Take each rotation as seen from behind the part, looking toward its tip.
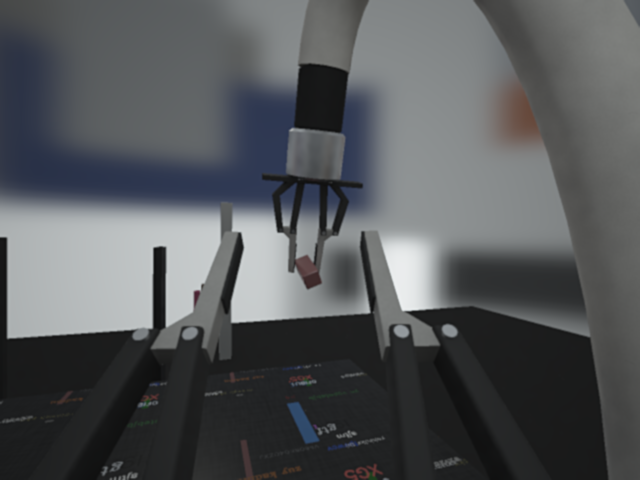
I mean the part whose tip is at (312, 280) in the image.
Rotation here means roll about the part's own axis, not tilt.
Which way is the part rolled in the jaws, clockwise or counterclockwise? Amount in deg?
23.2 degrees clockwise
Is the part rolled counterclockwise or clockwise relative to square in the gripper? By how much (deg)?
23.2 degrees clockwise
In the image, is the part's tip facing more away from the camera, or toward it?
Toward
